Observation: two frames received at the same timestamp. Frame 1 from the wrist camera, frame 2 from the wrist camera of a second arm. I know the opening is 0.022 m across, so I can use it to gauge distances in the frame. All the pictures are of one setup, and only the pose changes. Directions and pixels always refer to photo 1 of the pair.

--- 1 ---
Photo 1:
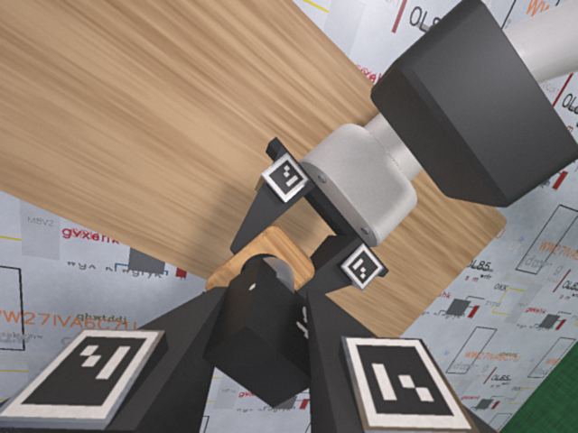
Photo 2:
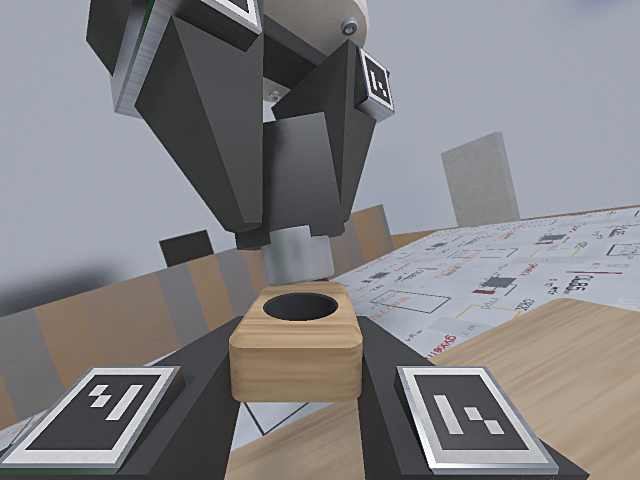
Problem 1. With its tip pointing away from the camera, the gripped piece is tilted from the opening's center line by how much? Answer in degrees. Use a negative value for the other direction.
-15

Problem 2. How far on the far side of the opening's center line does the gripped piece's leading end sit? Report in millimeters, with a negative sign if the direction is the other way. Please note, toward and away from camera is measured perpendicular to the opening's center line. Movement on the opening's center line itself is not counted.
-5.1
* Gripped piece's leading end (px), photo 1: (271, 275)
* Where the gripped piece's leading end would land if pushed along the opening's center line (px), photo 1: (272, 267)

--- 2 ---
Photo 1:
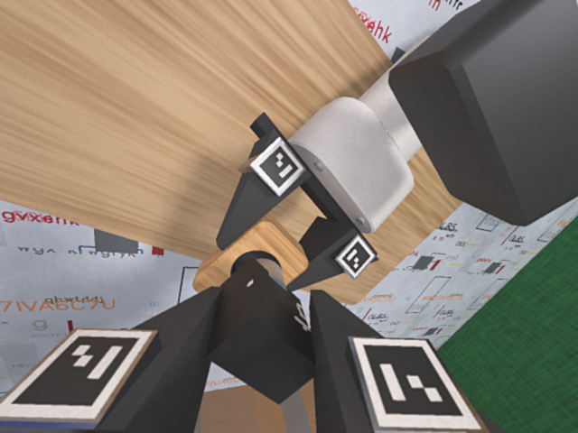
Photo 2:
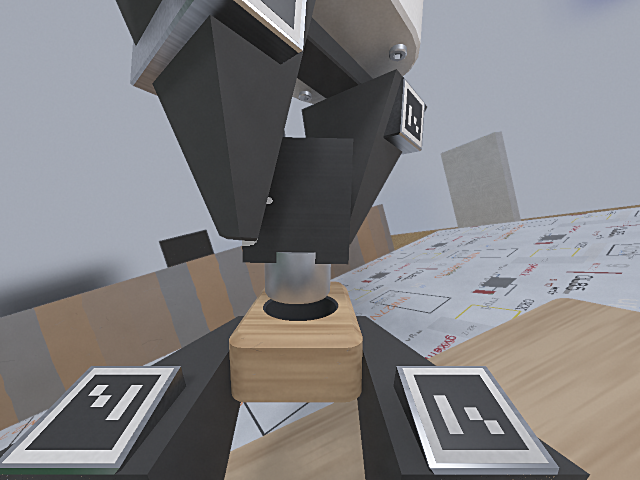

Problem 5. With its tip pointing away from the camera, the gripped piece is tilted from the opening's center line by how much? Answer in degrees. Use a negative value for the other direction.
2

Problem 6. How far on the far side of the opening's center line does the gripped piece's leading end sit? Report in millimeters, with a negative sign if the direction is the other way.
-0.6
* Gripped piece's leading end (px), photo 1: (260, 277)
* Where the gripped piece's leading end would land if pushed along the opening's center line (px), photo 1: (260, 271)

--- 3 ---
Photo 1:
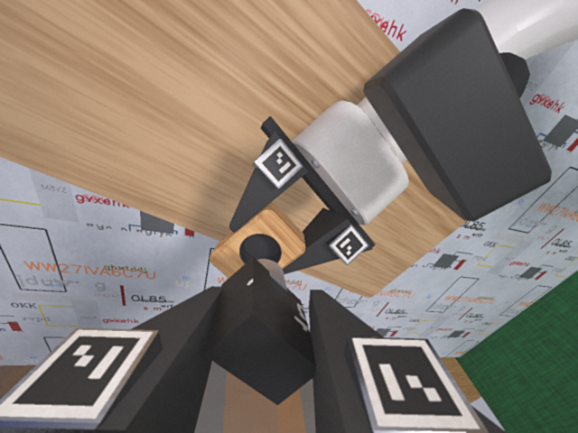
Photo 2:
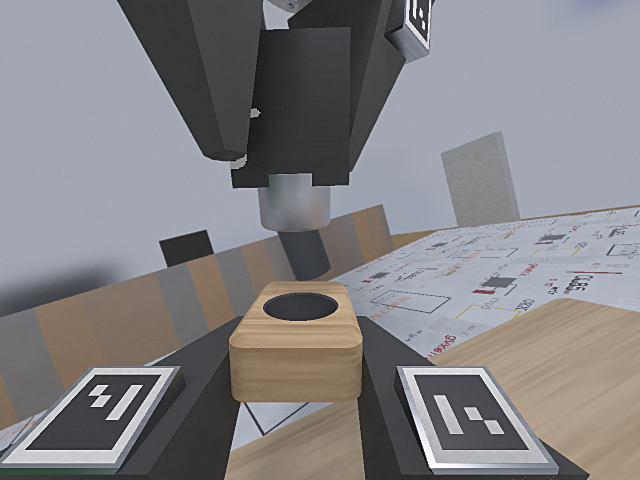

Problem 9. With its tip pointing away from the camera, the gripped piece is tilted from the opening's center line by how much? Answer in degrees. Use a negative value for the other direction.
7

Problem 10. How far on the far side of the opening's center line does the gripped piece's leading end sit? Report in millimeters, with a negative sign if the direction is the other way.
-3.0
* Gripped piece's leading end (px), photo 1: (262, 277)
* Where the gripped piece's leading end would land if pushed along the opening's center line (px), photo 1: (267, 249)
